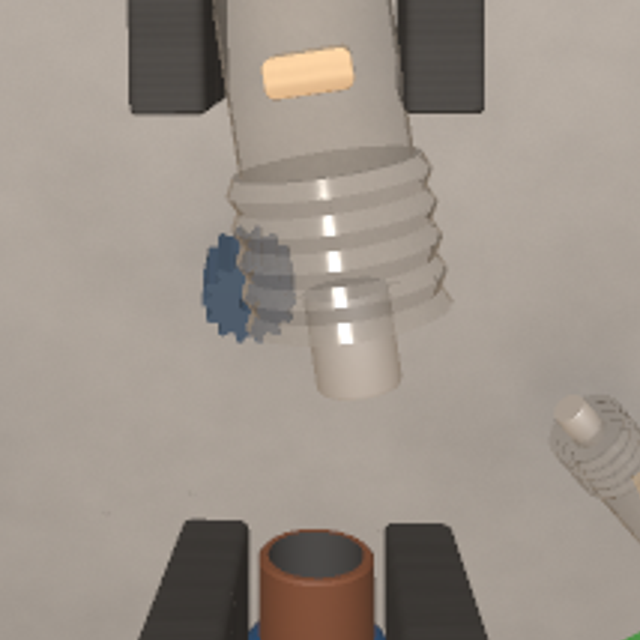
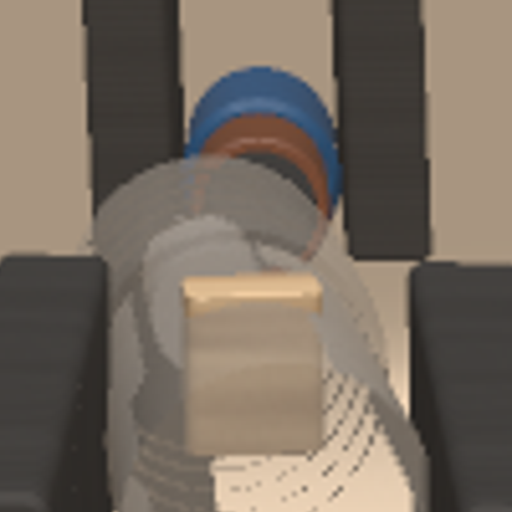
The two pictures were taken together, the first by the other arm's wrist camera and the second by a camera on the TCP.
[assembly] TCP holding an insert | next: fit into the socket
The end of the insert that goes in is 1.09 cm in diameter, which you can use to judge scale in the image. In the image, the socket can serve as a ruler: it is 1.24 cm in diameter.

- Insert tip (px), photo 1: (359, 385)
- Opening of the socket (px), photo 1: (316, 554)
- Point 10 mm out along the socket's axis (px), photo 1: (315, 478)
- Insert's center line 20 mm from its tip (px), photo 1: (336, 230)
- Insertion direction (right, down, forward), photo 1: [0.01, 1.00, 0.06]
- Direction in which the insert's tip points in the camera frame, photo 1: [0.15, 0.99, 0.05]
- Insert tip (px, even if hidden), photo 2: (198, 269)
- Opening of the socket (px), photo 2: (260, 209)
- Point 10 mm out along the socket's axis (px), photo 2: (259, 238)
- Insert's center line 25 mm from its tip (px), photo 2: (229, 365)
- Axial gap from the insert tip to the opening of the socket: 22.6 mm
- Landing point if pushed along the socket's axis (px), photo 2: (206, 200)
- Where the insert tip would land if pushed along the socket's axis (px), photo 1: (361, 558)

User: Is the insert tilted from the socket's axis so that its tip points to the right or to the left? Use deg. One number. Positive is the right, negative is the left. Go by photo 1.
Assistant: 8

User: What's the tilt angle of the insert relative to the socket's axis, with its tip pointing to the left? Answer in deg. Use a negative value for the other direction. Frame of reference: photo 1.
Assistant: -8

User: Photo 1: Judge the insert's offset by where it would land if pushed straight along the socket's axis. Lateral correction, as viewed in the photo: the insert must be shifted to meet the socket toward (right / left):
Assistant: Left

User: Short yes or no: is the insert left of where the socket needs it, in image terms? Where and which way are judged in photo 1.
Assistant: No

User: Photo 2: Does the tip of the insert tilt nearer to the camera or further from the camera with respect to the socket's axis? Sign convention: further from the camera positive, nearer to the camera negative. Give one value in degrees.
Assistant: 1
